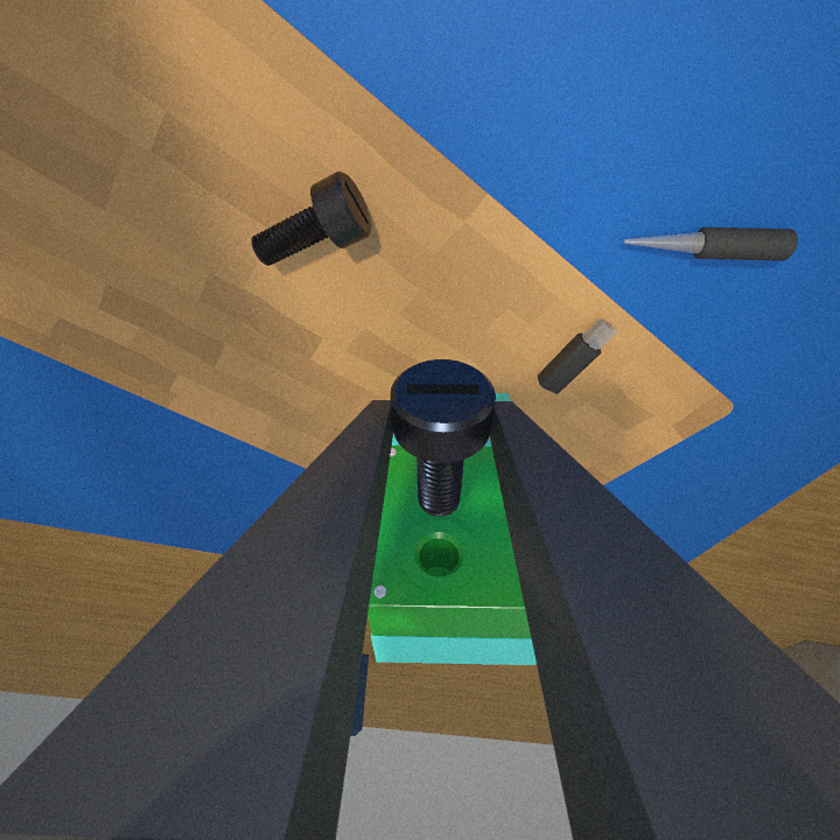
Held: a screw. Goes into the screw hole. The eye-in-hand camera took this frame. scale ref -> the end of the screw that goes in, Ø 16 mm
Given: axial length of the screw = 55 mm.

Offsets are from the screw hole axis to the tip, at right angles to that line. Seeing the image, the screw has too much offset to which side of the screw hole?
The left
